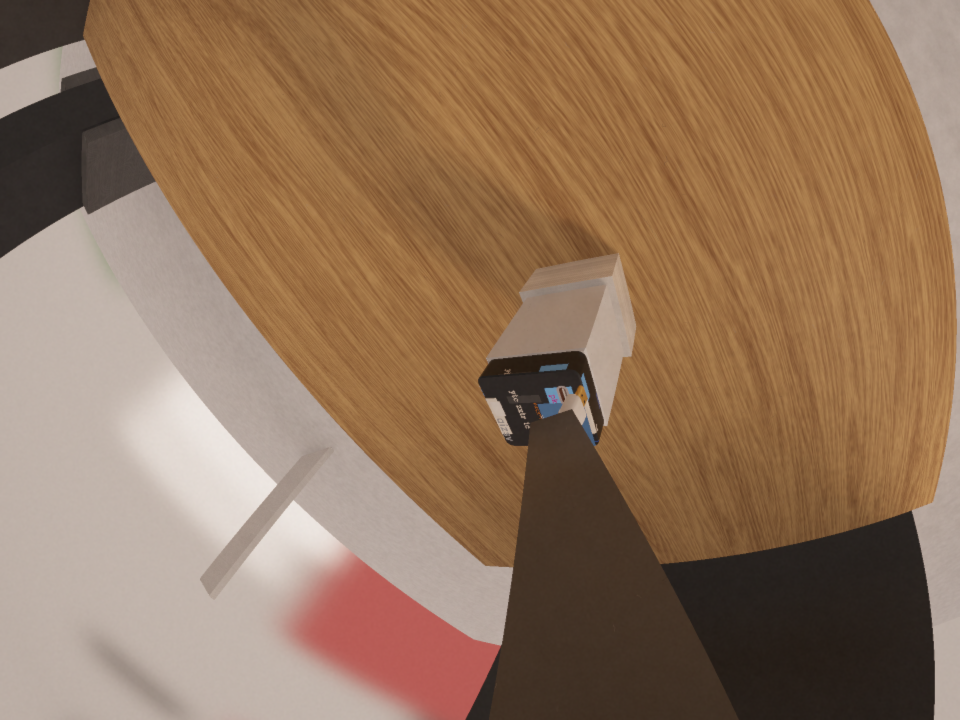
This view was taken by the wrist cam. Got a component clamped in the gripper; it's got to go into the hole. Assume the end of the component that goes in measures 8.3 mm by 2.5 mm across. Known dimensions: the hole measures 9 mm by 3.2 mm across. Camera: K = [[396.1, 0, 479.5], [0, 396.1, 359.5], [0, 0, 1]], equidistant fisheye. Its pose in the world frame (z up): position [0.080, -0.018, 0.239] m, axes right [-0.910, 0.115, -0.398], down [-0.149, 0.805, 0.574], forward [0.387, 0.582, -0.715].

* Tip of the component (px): (583, 392)
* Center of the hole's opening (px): (564, 395)
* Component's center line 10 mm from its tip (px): (574, 411)
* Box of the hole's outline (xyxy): [558, 387, 569, 403]
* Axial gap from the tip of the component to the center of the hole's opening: 7.0 mm
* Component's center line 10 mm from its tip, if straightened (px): (577, 408)
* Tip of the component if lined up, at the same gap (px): (560, 406)
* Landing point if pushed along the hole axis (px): (586, 381)
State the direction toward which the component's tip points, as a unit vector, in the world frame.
[-0.14, -0.16, -0.98]
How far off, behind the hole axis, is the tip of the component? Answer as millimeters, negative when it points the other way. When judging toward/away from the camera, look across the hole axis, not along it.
-11.8
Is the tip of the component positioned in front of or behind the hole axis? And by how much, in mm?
In front, 11.8 mm
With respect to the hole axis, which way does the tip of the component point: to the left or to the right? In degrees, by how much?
Right, 6°
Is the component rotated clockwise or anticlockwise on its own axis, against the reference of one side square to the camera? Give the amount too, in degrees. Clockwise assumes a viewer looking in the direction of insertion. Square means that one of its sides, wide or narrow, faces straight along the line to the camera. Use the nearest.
Anticlockwise, 33°
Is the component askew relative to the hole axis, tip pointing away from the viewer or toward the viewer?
Toward
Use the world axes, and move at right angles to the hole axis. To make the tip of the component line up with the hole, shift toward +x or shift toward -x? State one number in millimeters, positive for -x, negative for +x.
-9.6
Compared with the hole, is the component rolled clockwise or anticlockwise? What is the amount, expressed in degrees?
0°
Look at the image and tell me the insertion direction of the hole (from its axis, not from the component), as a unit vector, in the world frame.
[0.00, 0.00, -1.00]
